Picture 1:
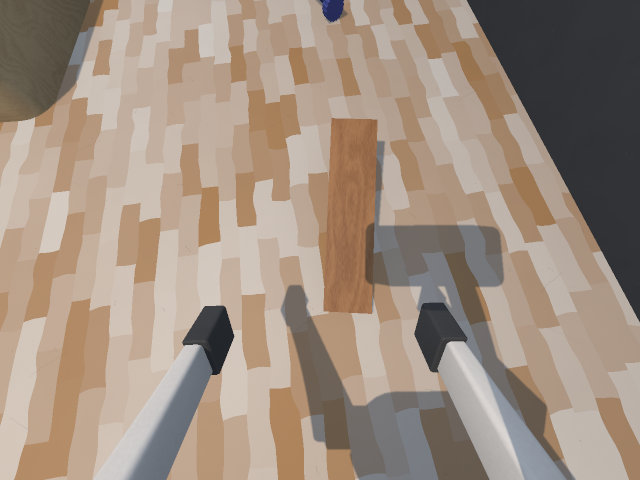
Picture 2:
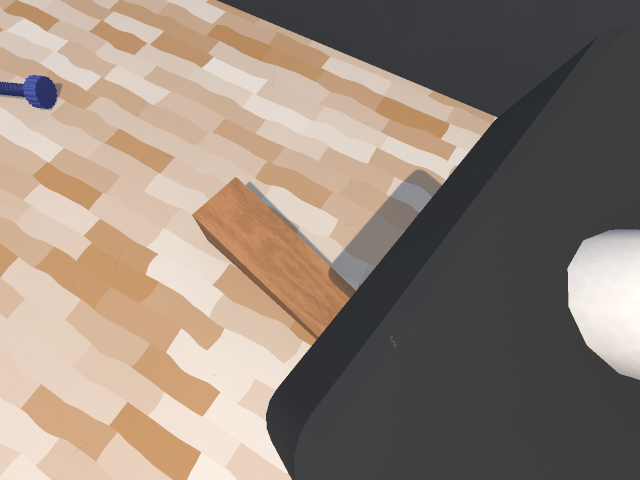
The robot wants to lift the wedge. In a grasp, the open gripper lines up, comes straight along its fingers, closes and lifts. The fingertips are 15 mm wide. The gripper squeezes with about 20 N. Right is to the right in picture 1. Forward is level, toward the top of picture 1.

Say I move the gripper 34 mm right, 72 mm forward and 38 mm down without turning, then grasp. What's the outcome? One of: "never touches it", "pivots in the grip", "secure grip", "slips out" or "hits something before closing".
secure grip

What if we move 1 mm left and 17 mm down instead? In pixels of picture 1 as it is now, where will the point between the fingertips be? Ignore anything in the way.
(321, 318)

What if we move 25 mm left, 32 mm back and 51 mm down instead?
(279, 376)
